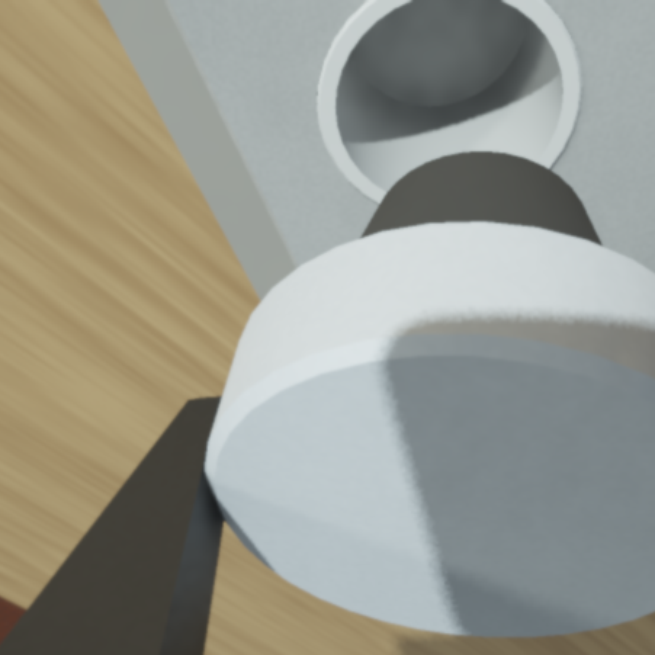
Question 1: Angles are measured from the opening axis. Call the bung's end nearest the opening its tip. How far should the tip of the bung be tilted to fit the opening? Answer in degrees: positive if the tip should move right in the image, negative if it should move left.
-8°
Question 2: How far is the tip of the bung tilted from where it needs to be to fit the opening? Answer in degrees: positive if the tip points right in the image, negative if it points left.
+8°
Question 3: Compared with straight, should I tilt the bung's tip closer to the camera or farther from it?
Farther from the camera.
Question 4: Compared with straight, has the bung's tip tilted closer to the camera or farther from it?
Closer to the camera.
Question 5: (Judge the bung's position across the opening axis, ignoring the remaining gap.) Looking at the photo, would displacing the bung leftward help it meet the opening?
Yes
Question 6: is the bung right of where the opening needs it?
yes
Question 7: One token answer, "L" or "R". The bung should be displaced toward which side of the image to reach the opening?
L
